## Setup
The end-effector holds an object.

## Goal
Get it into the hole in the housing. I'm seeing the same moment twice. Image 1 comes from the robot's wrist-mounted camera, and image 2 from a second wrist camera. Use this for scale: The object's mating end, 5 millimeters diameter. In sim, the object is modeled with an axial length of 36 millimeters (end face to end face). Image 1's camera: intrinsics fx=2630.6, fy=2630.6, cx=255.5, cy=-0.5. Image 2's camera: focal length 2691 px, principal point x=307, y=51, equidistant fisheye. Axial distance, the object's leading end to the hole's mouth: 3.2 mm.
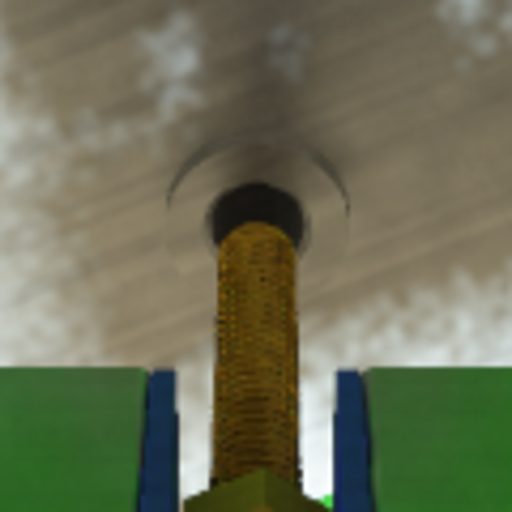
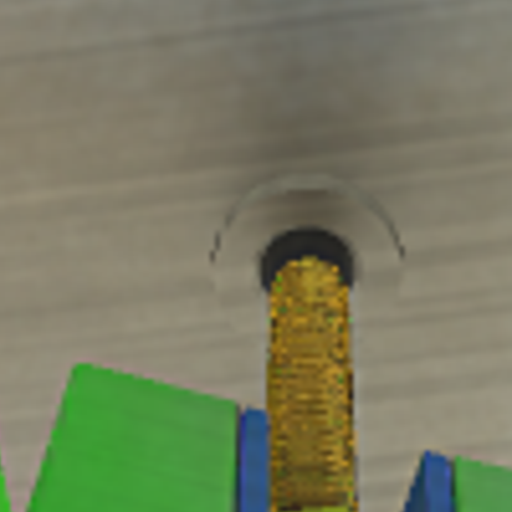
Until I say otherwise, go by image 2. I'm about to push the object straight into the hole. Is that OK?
Yes. It's lined up and straight, so push it straight in.
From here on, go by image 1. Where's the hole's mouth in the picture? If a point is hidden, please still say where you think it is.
x=257, y=229
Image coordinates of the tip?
x=257, y=256
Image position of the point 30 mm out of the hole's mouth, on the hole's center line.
x=257, y=482
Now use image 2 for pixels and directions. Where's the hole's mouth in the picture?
x=307, y=274
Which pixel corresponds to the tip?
x=309, y=292
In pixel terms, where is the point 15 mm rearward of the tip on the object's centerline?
x=310, y=411
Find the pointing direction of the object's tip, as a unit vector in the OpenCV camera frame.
[0.00, -0.36, 0.93]
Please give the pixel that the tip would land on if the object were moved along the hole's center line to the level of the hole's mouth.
x=308, y=270
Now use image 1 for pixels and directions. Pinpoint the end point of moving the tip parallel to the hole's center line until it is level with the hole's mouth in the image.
x=257, y=233
